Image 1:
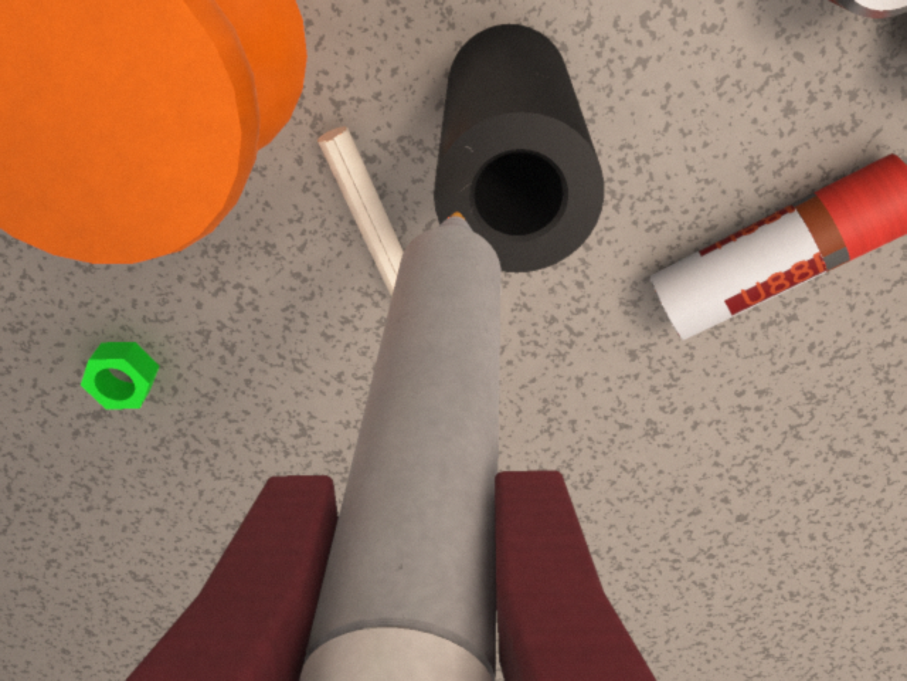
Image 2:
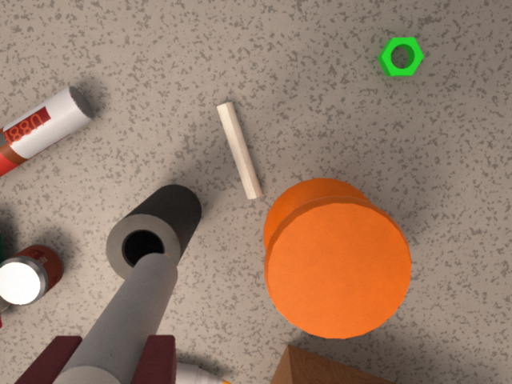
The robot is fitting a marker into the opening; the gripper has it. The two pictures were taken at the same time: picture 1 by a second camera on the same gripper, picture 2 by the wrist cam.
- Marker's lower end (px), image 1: (457, 216)
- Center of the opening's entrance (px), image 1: (518, 197)
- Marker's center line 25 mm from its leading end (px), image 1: (448, 283)
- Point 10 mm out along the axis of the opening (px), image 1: (520, 219)
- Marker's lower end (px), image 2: (166, 255)
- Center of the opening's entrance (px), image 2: (143, 250)
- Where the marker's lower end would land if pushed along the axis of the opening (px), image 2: (169, 249)
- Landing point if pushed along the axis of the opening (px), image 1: (458, 200)

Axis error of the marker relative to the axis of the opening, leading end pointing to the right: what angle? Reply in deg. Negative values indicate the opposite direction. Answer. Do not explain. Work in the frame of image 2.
-2

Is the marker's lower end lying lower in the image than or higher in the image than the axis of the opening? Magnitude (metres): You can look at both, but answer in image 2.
0.000 m

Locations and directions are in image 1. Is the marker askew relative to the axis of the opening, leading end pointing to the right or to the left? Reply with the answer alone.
Right
